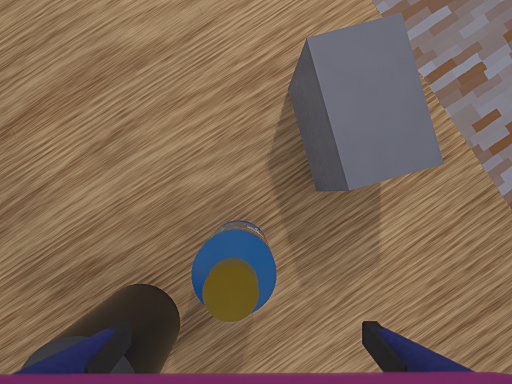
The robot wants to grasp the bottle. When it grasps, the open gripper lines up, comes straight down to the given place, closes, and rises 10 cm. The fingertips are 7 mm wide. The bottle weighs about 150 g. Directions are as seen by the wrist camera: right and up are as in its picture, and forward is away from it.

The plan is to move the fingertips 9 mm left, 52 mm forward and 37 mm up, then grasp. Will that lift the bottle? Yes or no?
No

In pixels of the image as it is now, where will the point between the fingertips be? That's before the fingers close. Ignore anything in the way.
(233, 223)

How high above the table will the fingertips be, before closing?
100 mm
